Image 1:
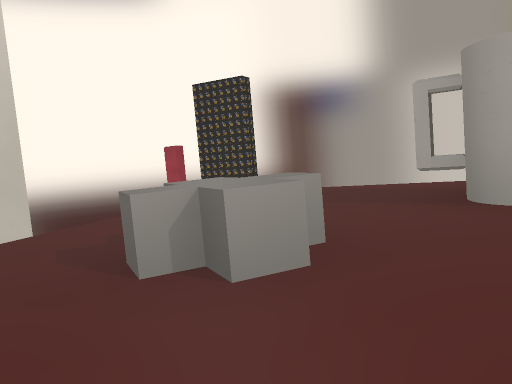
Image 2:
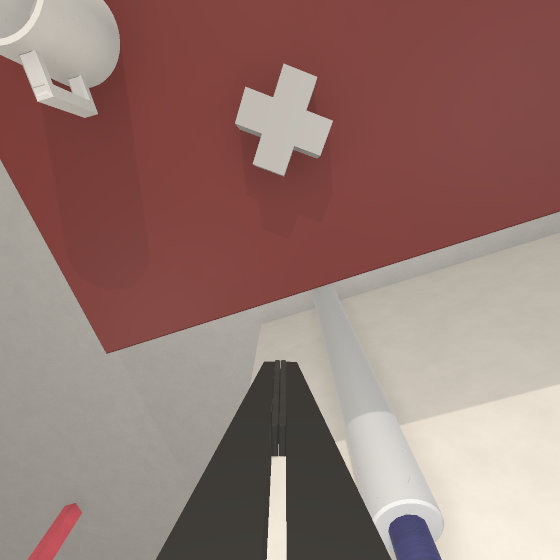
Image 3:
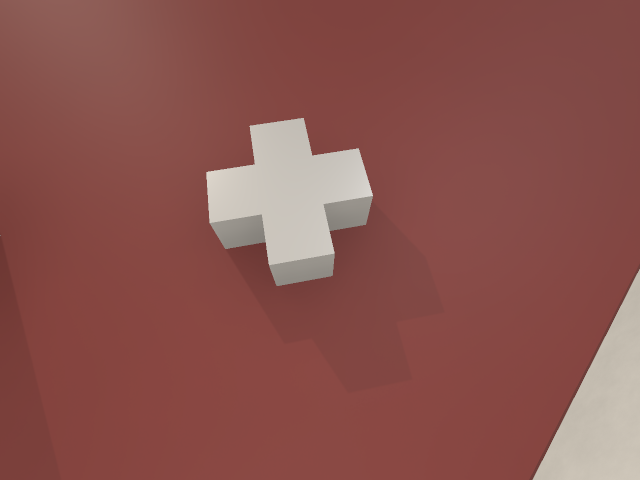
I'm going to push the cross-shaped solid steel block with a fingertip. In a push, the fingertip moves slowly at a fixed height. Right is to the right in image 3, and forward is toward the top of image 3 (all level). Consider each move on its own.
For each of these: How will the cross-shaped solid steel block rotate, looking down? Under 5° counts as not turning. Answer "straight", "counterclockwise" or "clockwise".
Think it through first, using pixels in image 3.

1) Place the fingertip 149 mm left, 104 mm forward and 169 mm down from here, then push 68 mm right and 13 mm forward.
Center of mass: (290, 199)
Path: (108, 199) to (254, 176)
Looking along the push, its line passes 11 mm left of the center of mass.
Pushing on the left turns it clockwise.
Answer: clockwise

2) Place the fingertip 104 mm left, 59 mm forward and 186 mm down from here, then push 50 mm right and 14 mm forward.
Center of mass: (290, 199)
Path: (200, 301) to (309, 271)
Looking along the push, its line passes 37 mm right of the center of mass.
Pushing on the right turns it counterclockwise.
Answer: counterclockwise

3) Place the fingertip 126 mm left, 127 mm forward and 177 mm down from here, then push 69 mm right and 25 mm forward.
Center of mass: (290, 199)
Path: (172, 170) to (306, 133)
Looking along the push, its line passes 37 mm left of the center of mass.
Pushing on the left turns it clockwise.
Answer: clockwise

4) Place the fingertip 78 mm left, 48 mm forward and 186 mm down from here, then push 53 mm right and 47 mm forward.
Center of mass: (290, 199)
Path: (254, 325) to (367, 231)
Looking along the push, its line passes 36 mm right of the center of mass.
Pushing on the right turns it counterclockwise.
Answer: counterclockwise

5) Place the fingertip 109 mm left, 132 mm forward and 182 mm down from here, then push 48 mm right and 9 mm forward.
Center of mass: (290, 199)
Path: (209, 168) to (299, 154)
Looking along the push, its line passes 30 mm left of the center of mass.
Pushing on the left turns it clockwise.
Answer: clockwise

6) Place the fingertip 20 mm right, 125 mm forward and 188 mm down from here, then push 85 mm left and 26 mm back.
Center of mass: (290, 199)
Path: (446, 184) to (289, 227)
Looking along the push, its line passes 9 mm left of the center of mass.
Pushing on the left turns it clockwise.
Answer: clockwise

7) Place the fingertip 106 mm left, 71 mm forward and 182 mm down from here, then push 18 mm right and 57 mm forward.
Center of mass: (290, 199)
Path: (197, 273) to (247, 173)
Looking along the push, its line passes 29 mm left of the center of mass.
Pushing on the left turns it clockwise.
Answer: clockwise

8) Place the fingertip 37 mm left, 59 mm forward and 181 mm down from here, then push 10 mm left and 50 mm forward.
Center of mass: (290, 199)
Path: (347, 298) to (325, 203)
Looking along the push, its line passes 17 mm right of the center of mass.
Pushing on the right turns it counterclockwise.
Answer: counterclockwise
